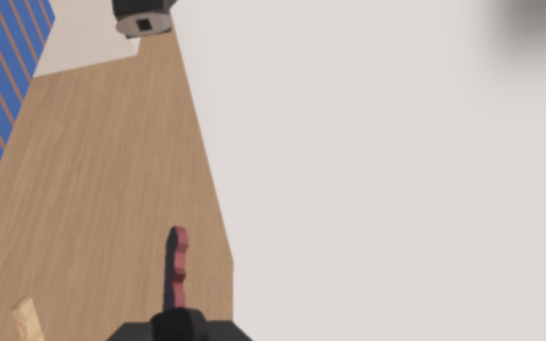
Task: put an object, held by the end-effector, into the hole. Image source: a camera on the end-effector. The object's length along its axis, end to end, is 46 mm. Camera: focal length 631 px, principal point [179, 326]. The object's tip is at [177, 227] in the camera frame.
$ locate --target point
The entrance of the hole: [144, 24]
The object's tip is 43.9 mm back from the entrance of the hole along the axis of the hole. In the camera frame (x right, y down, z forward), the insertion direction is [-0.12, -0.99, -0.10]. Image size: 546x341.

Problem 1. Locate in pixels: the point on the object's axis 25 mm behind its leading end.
[173, 333]
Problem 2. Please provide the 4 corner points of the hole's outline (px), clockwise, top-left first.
[134, 20], [148, 17], [152, 29], [140, 31]
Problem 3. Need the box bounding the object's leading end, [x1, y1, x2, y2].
[170, 225, 185, 229]
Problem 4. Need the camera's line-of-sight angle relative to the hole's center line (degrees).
70°
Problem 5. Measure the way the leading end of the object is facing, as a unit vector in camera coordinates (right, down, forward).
[0.04, -0.99, 0.16]
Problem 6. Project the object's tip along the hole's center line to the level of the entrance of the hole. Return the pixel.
[155, 33]
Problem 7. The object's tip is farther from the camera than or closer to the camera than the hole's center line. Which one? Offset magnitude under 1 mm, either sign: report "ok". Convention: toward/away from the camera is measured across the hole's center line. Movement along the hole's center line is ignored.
farther
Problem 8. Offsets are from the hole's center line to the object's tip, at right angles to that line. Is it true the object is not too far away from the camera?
No
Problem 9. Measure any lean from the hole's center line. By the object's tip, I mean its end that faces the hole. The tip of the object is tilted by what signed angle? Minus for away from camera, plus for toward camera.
-15°
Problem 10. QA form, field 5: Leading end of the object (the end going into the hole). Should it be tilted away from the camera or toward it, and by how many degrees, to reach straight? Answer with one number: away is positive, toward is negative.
-15°
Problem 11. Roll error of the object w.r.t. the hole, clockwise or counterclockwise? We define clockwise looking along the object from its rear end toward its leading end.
clockwise
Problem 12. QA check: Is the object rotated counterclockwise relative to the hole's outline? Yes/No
No
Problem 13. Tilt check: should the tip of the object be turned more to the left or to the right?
left
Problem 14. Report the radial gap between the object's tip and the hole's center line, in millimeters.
6.1 mm
